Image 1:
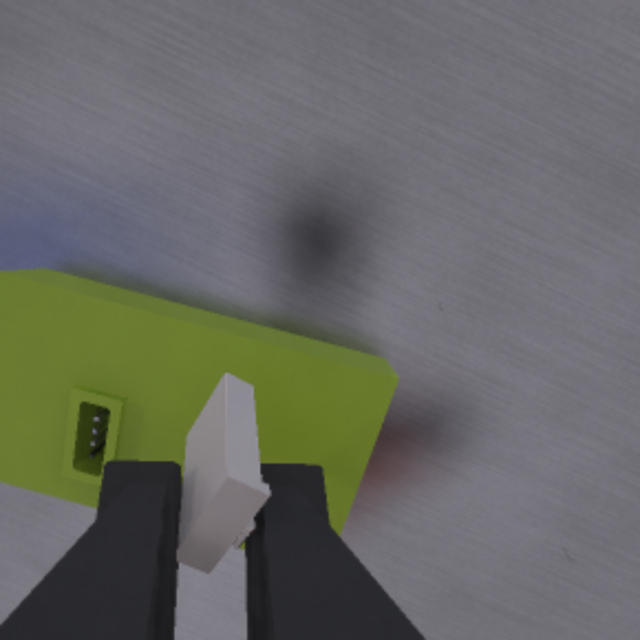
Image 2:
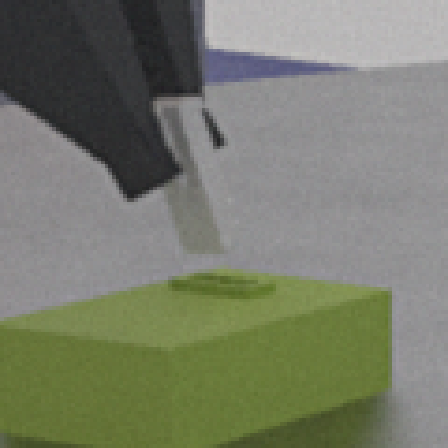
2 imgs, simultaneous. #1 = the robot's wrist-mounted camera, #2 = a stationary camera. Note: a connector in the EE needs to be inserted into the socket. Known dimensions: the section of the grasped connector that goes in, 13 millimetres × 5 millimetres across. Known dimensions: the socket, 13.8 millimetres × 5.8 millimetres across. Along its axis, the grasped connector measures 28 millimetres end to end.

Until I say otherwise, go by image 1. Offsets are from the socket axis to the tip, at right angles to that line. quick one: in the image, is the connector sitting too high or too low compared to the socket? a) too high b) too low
a
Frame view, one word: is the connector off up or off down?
up
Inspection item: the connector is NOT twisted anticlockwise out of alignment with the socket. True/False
True
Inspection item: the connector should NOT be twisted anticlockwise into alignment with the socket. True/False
False
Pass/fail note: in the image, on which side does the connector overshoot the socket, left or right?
Right
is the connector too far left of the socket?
no
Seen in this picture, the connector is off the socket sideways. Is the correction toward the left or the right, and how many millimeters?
Toward the left, 25.8 mm
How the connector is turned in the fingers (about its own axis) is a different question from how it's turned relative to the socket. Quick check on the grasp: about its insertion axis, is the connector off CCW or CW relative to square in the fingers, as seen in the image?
CW
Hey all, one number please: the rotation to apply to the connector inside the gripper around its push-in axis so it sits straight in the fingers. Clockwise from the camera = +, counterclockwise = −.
-28°
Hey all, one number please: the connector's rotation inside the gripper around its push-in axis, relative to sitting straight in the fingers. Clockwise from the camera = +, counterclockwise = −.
28°
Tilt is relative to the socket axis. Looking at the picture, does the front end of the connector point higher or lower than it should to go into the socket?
higher
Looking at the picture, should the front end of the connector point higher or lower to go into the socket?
lower
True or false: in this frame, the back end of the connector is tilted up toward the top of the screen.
False
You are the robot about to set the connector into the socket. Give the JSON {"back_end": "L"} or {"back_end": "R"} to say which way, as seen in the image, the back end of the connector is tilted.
{"back_end": "R"}
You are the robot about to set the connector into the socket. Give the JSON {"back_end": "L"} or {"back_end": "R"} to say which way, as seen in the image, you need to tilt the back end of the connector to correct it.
{"back_end": "L"}
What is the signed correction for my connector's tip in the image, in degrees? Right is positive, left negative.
8°
